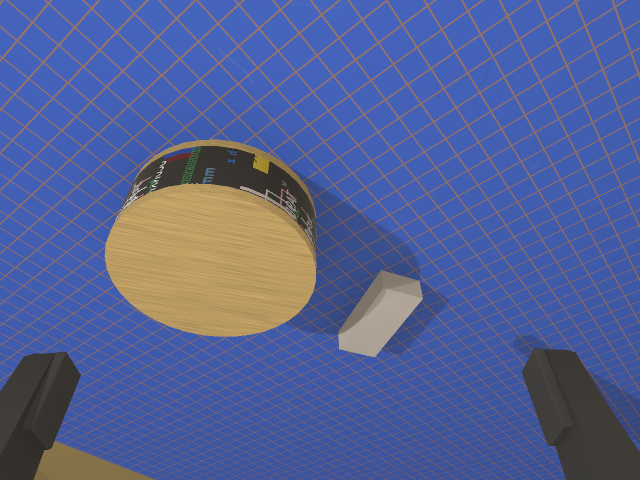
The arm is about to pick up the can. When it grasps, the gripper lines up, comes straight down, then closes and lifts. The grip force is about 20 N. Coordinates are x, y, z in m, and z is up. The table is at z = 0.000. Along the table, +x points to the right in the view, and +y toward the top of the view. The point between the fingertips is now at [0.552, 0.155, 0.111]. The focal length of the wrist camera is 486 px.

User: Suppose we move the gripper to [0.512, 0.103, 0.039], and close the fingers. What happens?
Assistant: The fingers miss it, and close on air.

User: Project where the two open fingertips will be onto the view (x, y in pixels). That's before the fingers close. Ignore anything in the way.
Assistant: [84, 283] and [335, 281]

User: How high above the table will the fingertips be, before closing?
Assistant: 0.039 m
